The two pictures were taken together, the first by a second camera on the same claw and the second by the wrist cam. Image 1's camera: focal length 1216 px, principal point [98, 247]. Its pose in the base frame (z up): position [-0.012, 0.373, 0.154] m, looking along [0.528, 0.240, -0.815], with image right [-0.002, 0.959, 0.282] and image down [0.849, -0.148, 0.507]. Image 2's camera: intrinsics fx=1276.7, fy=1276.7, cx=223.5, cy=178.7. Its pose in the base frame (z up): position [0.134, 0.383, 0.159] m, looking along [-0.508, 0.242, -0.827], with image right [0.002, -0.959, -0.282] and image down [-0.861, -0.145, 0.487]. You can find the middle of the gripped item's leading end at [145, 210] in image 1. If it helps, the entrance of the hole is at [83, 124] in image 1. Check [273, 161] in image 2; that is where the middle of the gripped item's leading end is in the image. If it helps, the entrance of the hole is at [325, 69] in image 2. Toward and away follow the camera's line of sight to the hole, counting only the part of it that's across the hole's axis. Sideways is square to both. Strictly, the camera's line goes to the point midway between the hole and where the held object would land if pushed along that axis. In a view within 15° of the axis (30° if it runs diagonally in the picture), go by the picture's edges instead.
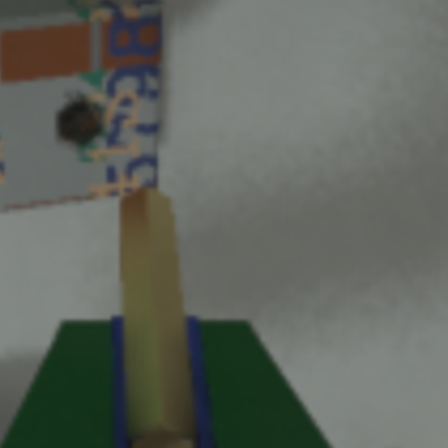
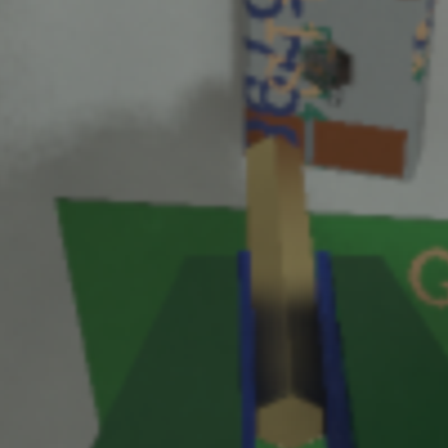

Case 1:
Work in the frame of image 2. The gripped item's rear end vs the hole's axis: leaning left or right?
right
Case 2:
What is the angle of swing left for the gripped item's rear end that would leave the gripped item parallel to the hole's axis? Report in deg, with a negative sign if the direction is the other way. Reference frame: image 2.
15
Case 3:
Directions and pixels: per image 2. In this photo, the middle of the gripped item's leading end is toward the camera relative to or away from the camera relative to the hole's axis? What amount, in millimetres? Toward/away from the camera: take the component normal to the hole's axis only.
0.5 mm away
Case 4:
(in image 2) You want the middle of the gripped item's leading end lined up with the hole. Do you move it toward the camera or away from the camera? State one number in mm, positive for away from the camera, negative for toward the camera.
-0.5
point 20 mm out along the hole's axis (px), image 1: [127, 193]
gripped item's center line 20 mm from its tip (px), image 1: [151, 303]
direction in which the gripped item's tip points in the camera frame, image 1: [0.00, -0.52, 0.86]
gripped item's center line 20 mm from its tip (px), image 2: [279, 261]
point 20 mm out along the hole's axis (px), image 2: [288, 140]
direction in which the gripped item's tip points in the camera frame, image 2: [0.00, -0.52, 0.86]
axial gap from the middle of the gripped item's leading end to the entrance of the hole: 25.0 mm
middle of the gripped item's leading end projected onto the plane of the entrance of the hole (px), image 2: [320, 70]
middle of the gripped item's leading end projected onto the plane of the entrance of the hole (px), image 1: [87, 121]
